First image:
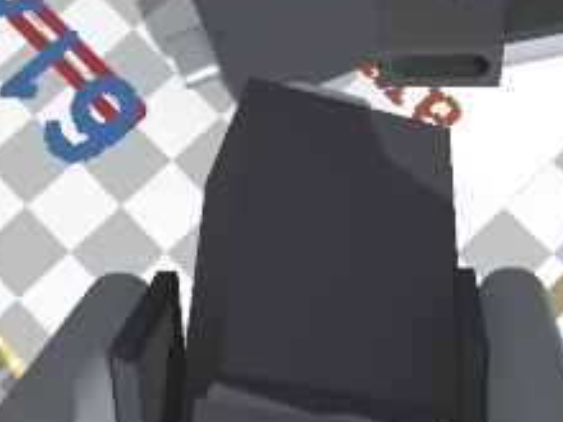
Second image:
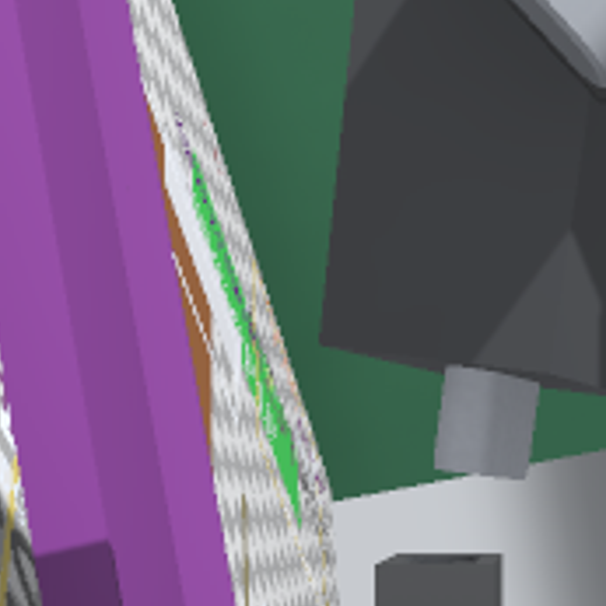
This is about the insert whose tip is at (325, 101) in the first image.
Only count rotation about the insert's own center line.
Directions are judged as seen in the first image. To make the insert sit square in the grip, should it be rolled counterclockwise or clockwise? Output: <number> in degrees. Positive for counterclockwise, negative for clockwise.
22
